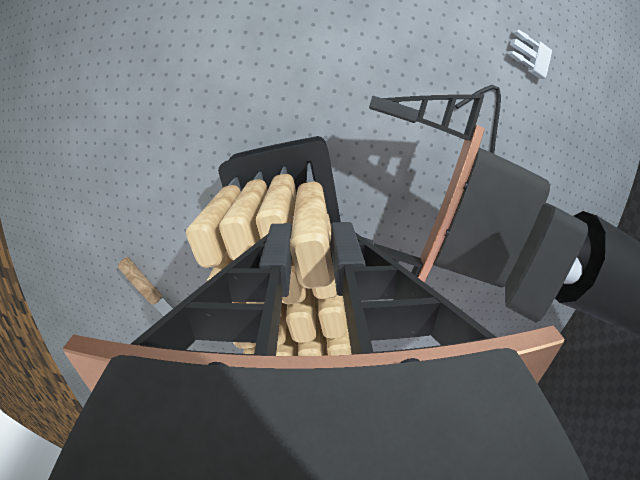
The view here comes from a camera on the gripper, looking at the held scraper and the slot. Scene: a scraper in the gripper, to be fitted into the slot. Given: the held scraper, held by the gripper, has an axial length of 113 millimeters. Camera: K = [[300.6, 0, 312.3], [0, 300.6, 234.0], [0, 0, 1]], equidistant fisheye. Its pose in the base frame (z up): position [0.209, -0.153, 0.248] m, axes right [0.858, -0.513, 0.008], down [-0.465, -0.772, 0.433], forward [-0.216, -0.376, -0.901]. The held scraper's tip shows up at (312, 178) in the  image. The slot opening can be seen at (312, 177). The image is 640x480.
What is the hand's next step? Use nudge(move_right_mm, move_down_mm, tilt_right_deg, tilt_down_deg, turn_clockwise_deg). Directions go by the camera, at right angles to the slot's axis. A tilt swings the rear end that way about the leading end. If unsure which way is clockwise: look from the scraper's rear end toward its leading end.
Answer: nudge(0.0, -0.1, 0, 0, 0)
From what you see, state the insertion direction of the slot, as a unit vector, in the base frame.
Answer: [0.00, 0.00, -1.00]
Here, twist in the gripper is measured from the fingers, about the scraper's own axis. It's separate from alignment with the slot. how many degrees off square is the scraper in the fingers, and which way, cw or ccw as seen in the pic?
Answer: 10° ccw
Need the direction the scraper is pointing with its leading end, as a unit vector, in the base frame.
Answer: [0.01, 0.00, -1.00]
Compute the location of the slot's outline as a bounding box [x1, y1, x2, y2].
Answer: [306, 161, 317, 194]
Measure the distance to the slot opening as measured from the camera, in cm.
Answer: 21.0 cm
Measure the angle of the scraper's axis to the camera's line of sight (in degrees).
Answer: 15 degrees
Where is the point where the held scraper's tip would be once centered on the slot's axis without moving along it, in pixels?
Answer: (312, 178)
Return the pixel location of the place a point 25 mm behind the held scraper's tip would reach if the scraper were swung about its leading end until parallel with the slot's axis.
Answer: (312, 188)
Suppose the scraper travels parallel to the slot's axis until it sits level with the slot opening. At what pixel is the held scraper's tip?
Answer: (312, 178)
